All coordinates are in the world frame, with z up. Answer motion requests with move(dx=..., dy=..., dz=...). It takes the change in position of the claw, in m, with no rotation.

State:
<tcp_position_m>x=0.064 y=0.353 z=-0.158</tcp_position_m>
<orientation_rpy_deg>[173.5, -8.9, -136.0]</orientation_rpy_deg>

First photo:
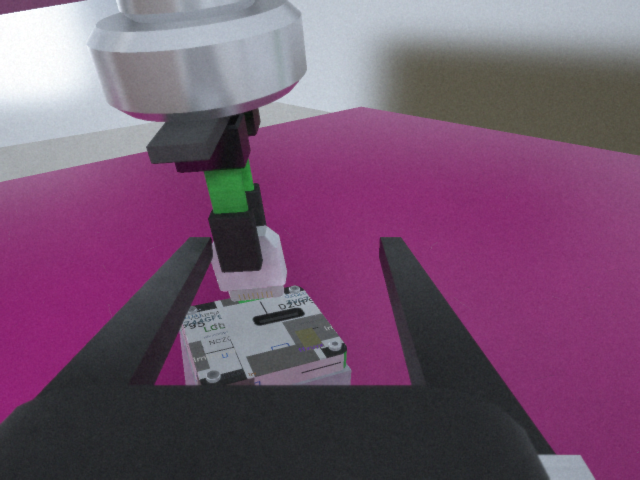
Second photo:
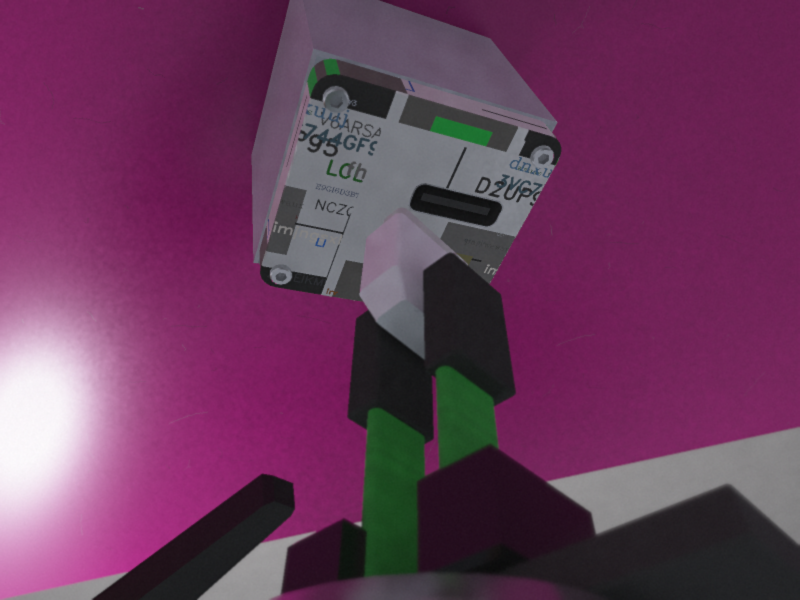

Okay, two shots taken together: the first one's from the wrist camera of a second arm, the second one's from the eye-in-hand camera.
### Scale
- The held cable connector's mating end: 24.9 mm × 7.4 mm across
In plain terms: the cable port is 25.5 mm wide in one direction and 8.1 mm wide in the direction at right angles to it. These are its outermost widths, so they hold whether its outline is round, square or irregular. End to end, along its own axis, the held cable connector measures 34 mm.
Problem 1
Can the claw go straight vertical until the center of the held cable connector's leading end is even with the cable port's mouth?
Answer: move(dx=0.000, dy=0.000, dz=-0.017)

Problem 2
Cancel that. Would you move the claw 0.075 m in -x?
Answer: move(dx=-0.075, dy=0.000, dz=0.000)

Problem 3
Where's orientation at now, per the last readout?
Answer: [173.5, -8.9, -136.0]
